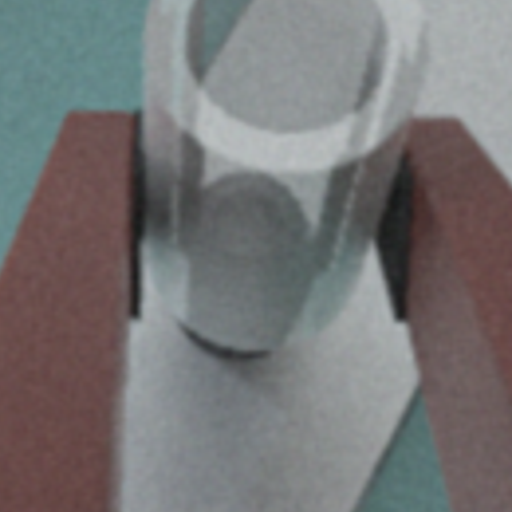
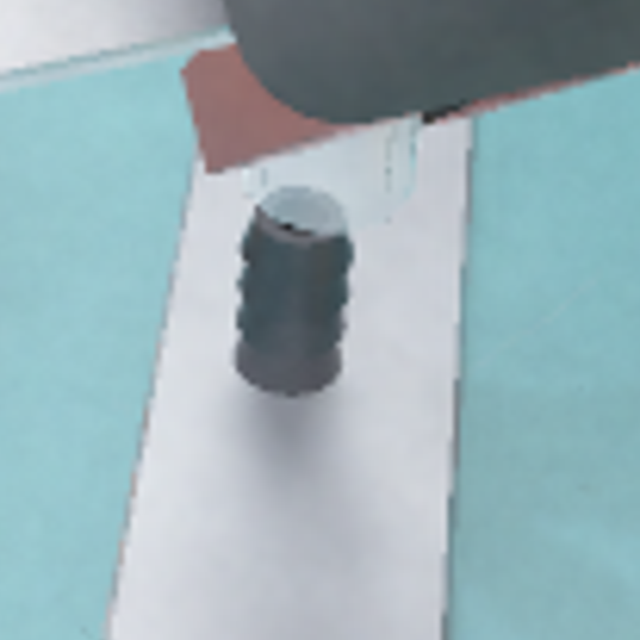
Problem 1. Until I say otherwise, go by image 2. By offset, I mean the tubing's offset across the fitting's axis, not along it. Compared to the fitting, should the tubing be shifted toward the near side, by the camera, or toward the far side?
Toward the far side, 4.8 mm.
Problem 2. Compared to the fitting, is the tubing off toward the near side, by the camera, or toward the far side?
Toward the near side, 4.8 mm.
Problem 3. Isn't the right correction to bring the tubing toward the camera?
No
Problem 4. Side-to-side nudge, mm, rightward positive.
-2.6 mm
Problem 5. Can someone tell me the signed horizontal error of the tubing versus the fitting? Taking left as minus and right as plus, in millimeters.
+2.6 mm
